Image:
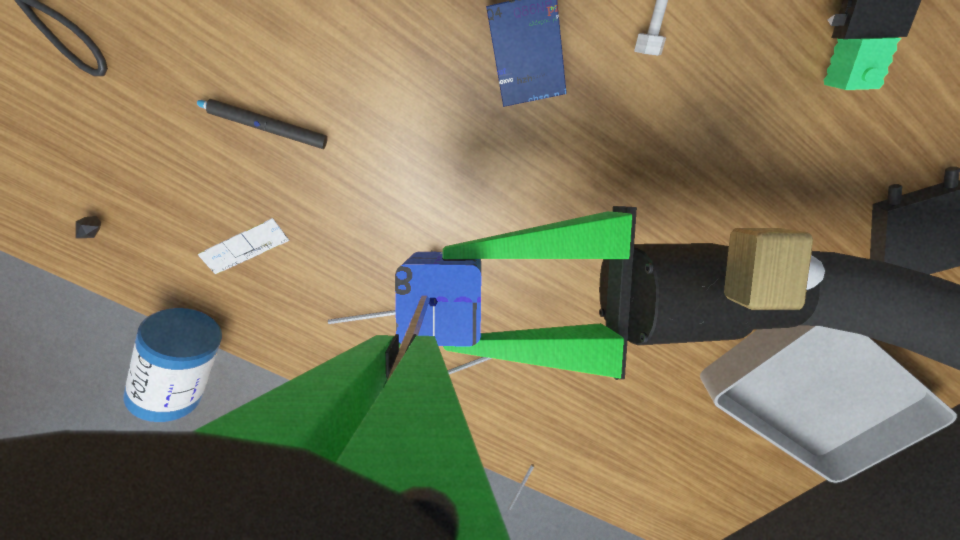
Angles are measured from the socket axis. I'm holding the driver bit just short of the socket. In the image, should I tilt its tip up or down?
Down

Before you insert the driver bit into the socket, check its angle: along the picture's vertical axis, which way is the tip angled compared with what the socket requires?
Up

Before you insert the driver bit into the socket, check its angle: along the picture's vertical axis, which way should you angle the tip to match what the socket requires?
Down

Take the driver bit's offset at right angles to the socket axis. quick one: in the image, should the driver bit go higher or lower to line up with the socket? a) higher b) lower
b

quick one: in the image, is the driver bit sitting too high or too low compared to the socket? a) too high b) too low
a
